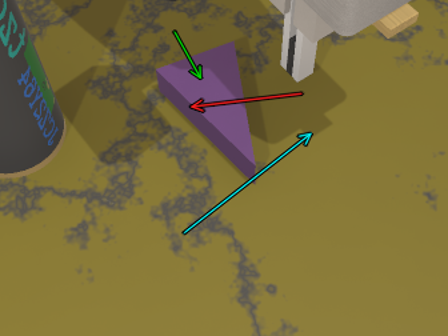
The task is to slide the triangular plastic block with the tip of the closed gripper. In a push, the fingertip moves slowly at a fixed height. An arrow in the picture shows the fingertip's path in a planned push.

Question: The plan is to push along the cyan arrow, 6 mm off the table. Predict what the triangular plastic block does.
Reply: It slides, and turns counterclockwise by about 45° (seen from above).

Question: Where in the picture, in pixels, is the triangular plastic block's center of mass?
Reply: (214, 100)

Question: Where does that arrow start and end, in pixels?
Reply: From (184, 232) to (310, 133)
